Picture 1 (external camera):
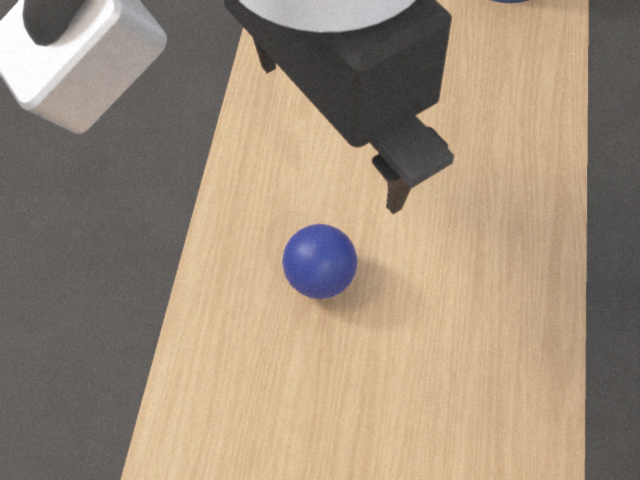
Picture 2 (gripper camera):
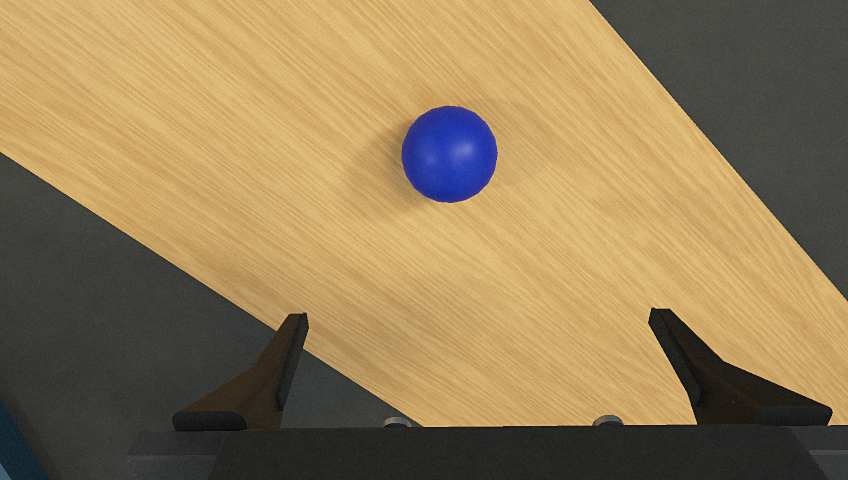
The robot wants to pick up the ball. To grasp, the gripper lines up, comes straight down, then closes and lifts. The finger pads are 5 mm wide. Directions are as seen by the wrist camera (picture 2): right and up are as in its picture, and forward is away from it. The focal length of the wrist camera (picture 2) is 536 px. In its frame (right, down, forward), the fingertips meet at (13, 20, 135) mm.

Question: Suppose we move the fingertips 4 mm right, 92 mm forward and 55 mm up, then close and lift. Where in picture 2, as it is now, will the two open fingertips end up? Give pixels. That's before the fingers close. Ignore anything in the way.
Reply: (363, 159) and (567, 155)

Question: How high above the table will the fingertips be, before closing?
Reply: 4 mm

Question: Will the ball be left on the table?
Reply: No.
